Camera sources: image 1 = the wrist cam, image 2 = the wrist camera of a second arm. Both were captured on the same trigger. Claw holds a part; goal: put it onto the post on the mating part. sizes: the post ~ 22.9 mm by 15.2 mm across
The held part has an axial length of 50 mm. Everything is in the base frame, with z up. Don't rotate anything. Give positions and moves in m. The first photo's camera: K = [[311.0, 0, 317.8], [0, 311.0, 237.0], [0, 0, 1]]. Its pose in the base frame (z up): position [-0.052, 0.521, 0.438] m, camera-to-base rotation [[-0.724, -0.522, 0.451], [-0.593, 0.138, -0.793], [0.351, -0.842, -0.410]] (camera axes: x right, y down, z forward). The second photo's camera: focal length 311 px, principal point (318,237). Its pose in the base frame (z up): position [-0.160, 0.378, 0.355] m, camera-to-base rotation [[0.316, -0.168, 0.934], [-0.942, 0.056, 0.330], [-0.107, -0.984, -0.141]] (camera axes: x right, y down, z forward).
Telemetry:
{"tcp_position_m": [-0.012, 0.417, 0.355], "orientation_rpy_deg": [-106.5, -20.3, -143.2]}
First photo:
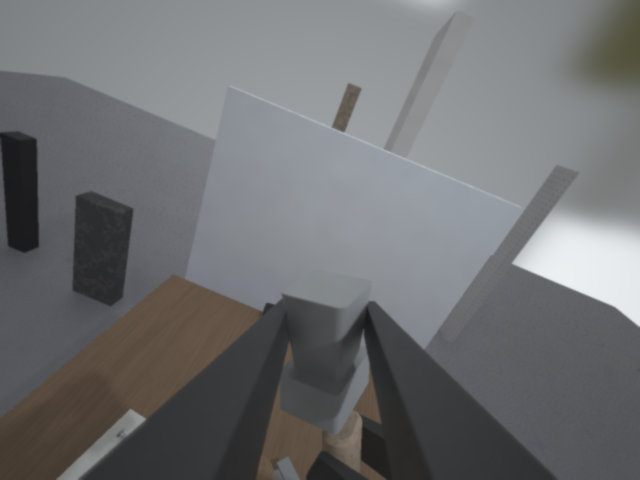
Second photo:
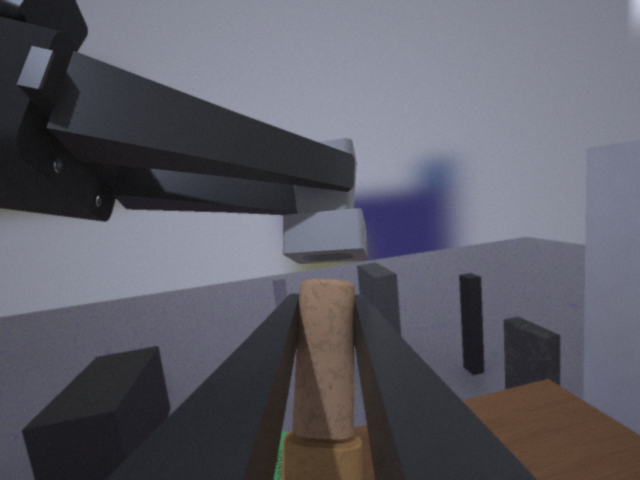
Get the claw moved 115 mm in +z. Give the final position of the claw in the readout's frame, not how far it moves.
[-0.012, 0.417, 0.470]
